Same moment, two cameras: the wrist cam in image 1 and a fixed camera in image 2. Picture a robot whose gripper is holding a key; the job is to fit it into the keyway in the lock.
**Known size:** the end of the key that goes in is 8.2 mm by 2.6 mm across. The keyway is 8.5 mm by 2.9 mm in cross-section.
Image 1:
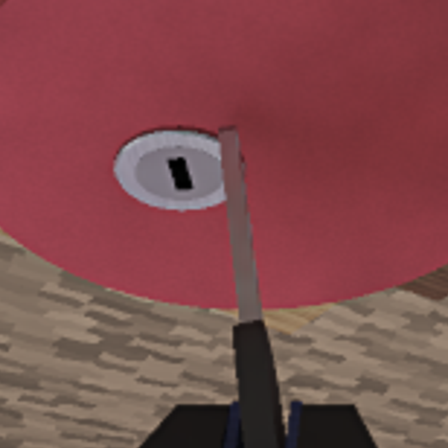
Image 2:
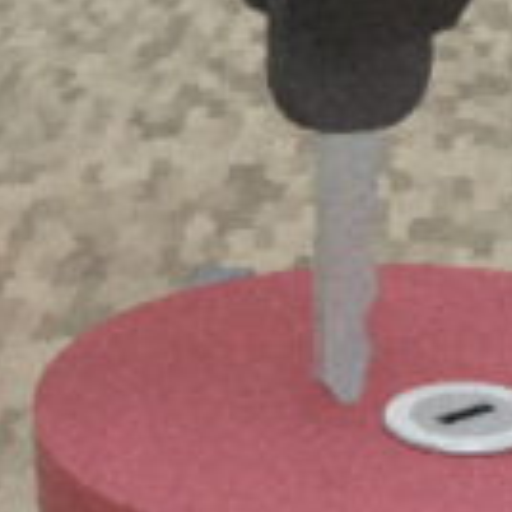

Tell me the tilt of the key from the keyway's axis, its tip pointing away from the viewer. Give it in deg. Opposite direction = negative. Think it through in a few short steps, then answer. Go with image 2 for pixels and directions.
If it were straight, the key would be seen about 67° from end-on
It's seen about 76° from end-on
Its back end leans 76 - 67 = 9° away from the viewer, so its tip points toward the viewer
So: -9
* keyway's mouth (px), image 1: [180, 174]
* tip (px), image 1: [228, 130]
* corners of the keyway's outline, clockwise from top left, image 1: [166, 158], [184, 156], [194, 189], [176, 190]
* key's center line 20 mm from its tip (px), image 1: [242, 246]
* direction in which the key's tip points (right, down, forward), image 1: [-0.22, -0.79, 0.57]
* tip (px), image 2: [344, 399]
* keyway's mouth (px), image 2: [465, 414]
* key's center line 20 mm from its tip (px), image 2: [347, 240]
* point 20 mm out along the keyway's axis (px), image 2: [470, 262]
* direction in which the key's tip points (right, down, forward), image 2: [-0.01, 0.95, 0.32]
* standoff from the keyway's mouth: 1.7 mm
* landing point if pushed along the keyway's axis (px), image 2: [344, 412]
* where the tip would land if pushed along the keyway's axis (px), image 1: [228, 122]
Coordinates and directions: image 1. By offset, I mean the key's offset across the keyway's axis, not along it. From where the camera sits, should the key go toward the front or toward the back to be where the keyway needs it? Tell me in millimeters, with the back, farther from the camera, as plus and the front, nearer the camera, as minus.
+13.5 mm
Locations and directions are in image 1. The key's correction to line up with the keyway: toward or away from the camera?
Away
